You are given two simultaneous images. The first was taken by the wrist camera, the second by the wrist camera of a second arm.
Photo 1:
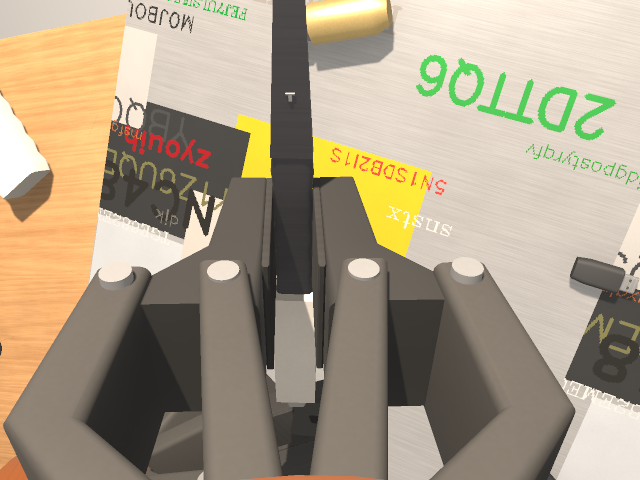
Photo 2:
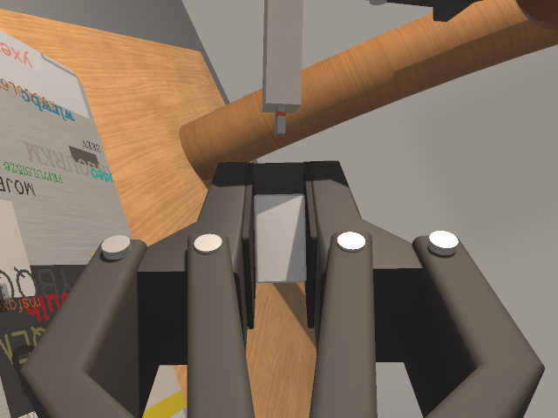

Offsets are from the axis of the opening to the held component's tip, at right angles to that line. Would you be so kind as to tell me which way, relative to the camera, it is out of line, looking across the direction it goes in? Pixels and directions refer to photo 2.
Toward the camera

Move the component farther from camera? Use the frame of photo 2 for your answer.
Yes

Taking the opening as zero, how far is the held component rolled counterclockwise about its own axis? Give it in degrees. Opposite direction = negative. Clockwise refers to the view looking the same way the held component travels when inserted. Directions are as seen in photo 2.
6

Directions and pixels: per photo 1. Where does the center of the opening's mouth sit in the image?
(319, 419)

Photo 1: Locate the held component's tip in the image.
(296, 404)

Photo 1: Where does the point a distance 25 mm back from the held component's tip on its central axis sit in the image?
(295, 337)

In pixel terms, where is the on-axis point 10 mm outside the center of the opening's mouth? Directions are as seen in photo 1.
(320, 394)

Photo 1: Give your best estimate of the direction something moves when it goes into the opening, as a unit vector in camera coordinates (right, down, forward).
[-0.02, 0.81, 0.58]

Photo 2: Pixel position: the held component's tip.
(280, 134)

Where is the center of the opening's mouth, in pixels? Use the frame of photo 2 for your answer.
(278, 165)

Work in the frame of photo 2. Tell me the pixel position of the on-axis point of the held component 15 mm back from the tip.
(281, 62)

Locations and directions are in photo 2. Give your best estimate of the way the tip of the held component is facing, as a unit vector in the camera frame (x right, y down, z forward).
[-0.02, 1.00, 0.00]

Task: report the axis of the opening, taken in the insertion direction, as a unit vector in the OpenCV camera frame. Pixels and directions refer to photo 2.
[0.02, 1.00, 0.00]

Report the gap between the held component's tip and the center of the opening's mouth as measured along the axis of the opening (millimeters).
5.9

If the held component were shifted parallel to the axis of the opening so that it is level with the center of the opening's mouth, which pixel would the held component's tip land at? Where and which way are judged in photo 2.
(280, 163)

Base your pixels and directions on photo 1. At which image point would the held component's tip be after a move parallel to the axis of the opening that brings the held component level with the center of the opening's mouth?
(296, 418)

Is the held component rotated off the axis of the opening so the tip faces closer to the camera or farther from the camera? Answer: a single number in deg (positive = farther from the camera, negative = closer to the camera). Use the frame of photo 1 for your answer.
3
